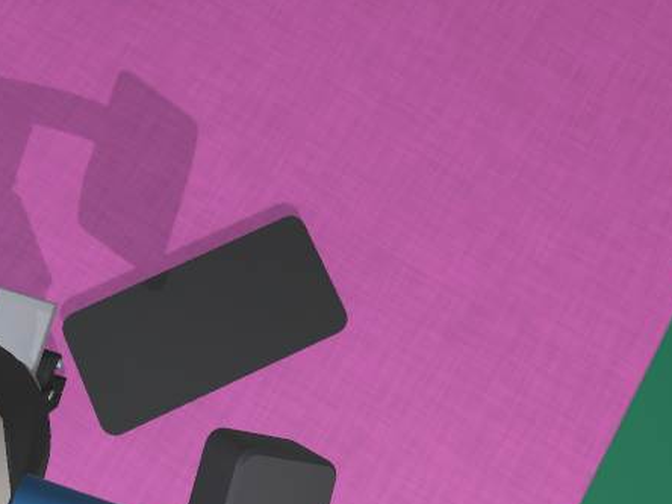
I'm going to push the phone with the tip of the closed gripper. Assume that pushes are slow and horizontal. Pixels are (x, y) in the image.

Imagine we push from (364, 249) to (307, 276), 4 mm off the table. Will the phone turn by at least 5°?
No.
